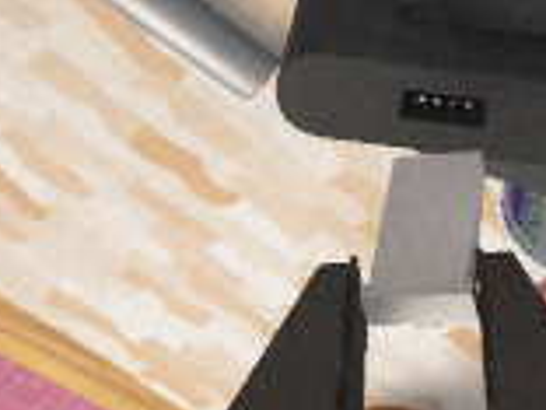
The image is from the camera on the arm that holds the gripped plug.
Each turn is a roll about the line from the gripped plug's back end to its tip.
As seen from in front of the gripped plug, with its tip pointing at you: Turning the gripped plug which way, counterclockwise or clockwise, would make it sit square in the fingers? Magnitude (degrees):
7° counterclockwise
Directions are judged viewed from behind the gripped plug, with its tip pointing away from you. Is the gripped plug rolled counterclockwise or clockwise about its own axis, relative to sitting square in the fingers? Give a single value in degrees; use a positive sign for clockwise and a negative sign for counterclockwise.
-7
